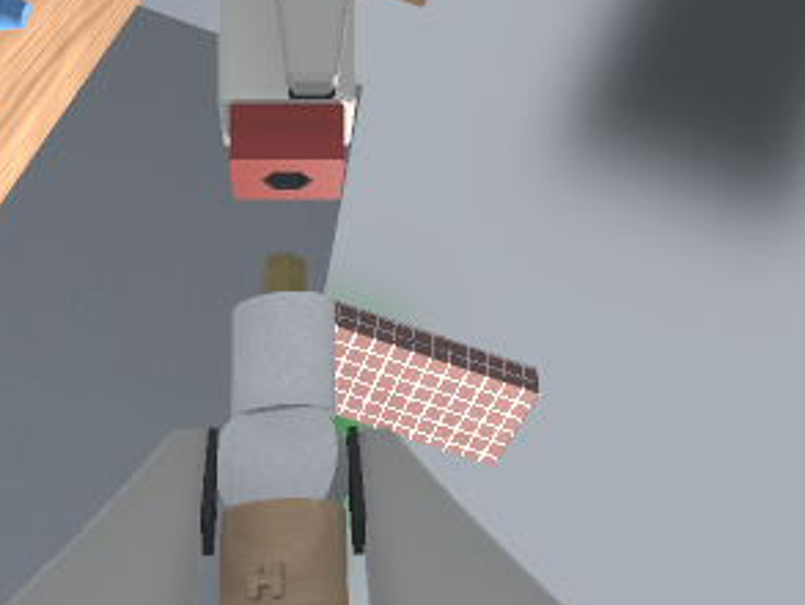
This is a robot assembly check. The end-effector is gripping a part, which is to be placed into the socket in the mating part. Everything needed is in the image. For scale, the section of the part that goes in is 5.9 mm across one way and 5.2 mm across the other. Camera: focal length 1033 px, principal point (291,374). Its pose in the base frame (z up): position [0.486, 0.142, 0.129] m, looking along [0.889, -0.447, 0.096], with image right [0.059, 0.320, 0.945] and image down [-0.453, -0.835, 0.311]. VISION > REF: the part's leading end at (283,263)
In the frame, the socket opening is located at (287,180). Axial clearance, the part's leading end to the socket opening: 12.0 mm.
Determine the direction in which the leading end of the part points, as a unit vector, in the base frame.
[0.80, 0.55, -0.24]
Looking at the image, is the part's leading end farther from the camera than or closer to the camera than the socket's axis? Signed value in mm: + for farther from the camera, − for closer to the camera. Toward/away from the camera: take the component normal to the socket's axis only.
-1.7
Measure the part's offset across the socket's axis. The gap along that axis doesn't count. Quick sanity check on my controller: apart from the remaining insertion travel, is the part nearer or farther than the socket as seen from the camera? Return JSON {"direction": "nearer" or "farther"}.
{"direction": "nearer"}
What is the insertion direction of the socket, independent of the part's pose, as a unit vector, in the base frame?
[0.62, 0.73, -0.29]
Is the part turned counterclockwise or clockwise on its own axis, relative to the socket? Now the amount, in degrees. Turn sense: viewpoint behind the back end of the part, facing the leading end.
Hard to tell from this view: probably between 4° clockwise and 24° counterclockwise. A closer look or another angle would help.
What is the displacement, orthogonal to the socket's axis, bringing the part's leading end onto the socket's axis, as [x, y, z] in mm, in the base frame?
[1.3, -0.9, 0.7]
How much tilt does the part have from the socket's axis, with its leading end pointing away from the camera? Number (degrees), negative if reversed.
15
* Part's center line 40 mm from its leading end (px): (282,567)
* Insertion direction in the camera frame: [0.00, -0.98, 0.20]
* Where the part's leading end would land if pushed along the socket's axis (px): (283,175)
